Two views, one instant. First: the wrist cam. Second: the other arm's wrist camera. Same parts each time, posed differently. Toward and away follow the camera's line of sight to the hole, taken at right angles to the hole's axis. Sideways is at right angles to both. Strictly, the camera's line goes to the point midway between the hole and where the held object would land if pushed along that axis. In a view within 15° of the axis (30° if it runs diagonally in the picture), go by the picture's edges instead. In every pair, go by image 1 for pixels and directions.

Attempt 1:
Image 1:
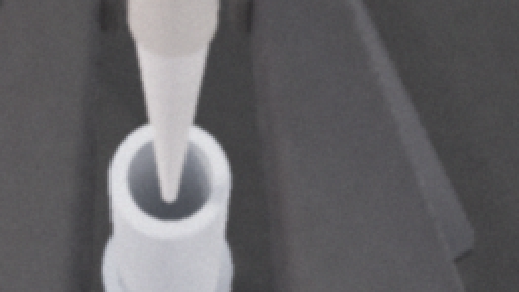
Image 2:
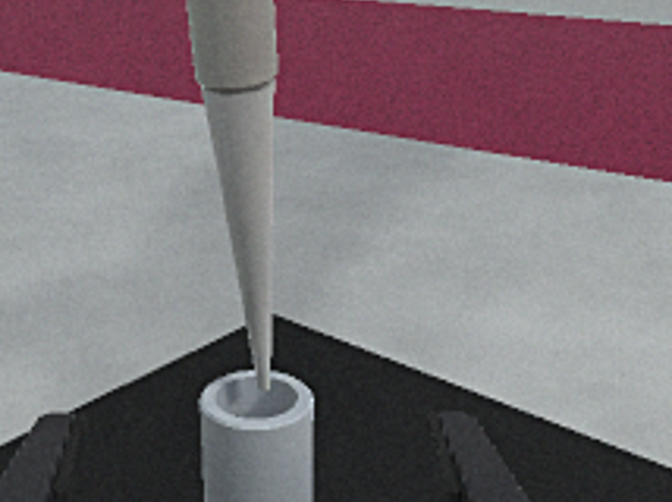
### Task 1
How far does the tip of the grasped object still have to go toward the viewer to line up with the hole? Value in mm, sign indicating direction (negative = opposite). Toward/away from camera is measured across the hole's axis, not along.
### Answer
-2.3
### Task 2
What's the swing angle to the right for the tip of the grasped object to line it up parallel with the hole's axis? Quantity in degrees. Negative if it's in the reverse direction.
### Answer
0
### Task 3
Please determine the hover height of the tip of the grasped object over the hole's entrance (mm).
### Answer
0.3 mm

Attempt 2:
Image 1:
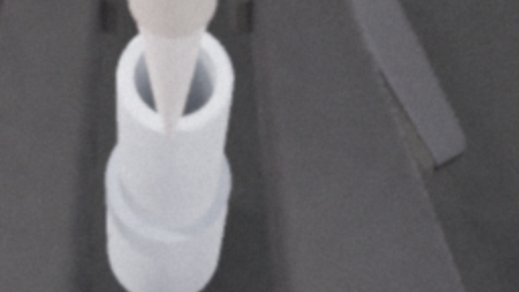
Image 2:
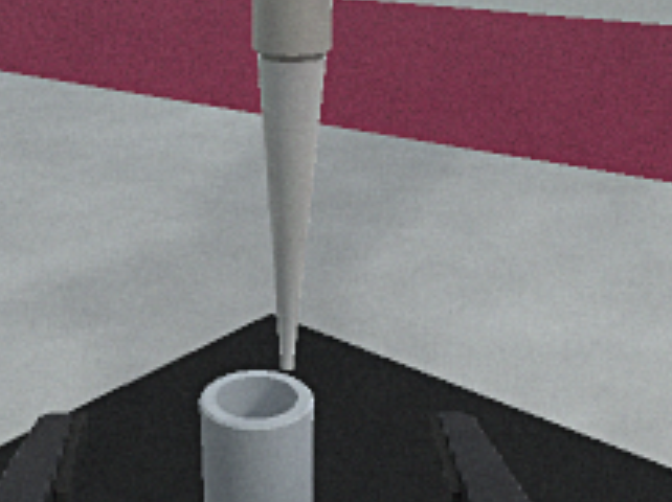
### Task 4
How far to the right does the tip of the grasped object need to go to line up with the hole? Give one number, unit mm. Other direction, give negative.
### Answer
0.3
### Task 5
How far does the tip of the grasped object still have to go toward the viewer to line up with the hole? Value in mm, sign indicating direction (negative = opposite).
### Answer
-8.1
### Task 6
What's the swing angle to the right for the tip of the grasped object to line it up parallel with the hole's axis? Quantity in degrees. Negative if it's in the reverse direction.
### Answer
-1
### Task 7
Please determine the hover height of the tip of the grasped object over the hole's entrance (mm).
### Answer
0.8 mm

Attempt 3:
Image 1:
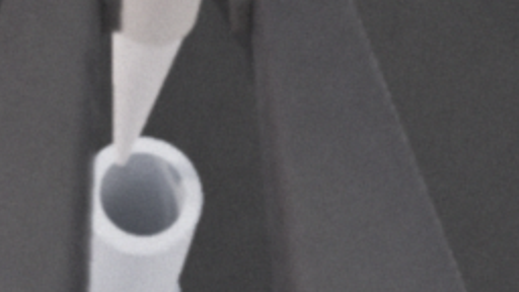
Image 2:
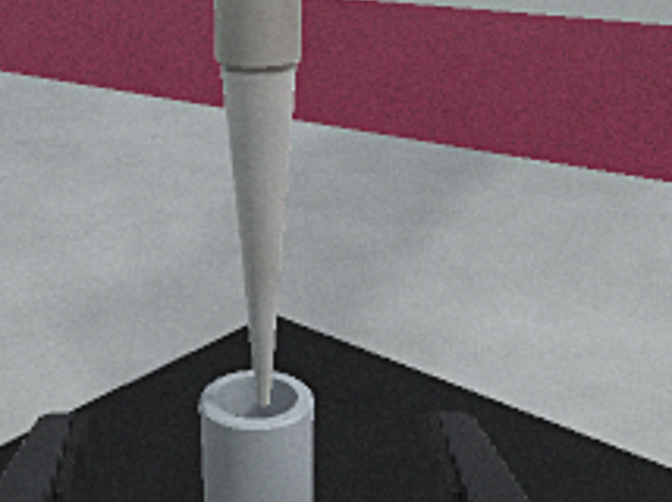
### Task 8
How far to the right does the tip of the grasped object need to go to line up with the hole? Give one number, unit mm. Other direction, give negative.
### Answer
3.8
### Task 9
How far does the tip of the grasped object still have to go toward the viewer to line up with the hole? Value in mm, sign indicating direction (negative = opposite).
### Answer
3.1
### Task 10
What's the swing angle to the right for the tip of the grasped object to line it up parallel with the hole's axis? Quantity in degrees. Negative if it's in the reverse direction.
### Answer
0
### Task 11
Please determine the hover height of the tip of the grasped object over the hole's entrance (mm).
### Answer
1.9 mm

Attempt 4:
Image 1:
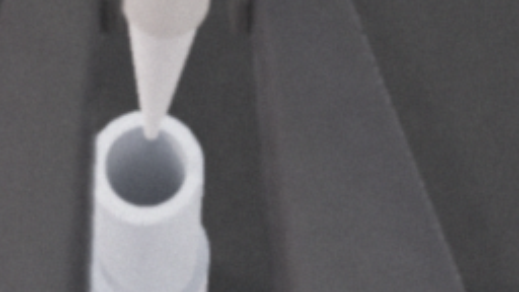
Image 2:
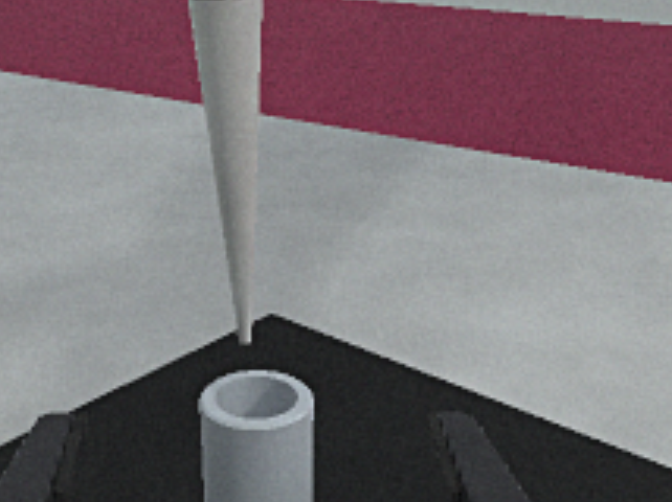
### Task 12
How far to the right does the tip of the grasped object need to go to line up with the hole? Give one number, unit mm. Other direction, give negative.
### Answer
-0.8
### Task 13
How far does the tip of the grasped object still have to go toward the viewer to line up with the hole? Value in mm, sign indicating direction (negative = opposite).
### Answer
1.5
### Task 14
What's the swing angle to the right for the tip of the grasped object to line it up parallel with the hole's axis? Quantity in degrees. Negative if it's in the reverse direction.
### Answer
2
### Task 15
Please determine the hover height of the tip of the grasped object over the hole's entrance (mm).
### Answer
9.2 mm

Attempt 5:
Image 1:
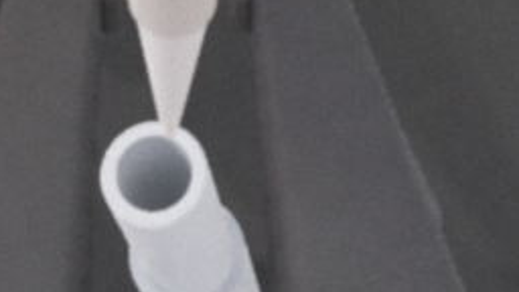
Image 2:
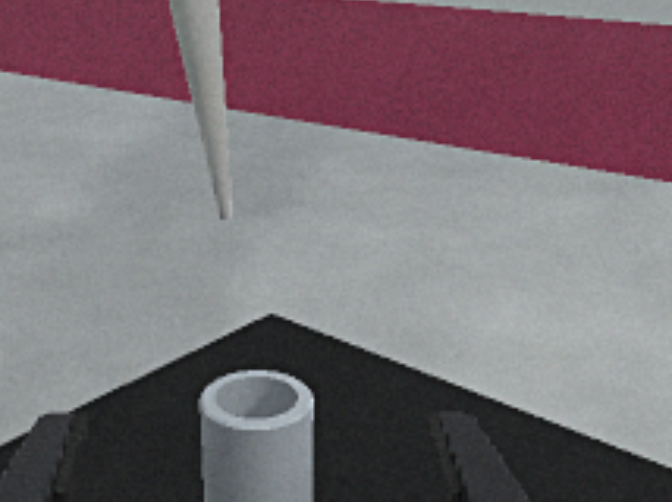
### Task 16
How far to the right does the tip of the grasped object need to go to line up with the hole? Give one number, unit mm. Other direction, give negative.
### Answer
-4.0
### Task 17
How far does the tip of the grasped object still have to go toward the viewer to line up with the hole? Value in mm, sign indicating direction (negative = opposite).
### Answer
-4.0
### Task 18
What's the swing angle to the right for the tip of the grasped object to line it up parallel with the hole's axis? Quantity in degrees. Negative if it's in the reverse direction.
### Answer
7
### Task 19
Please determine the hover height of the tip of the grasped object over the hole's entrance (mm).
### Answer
24.7 mm

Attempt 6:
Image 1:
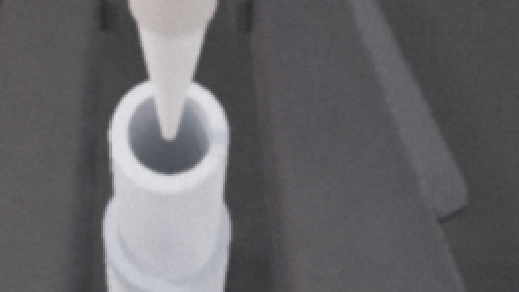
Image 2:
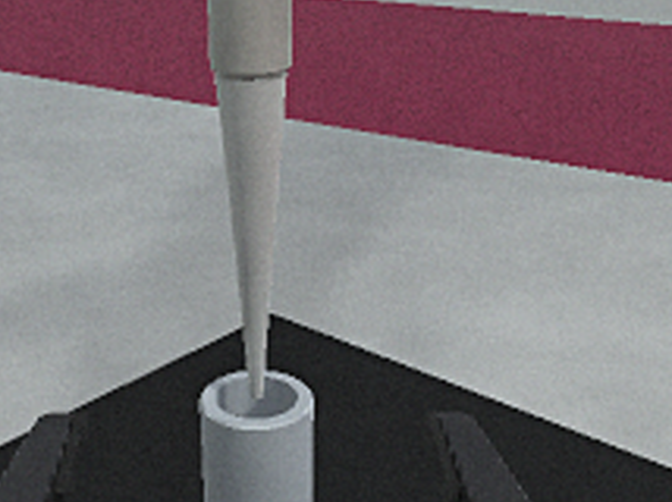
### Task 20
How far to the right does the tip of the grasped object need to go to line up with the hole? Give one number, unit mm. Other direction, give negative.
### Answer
0.0
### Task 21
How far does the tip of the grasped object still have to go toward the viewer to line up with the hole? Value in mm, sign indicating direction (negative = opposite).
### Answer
0.0
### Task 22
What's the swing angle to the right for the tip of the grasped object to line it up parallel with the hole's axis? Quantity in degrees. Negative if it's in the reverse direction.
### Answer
0
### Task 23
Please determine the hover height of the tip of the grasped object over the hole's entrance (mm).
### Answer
0.2 mm
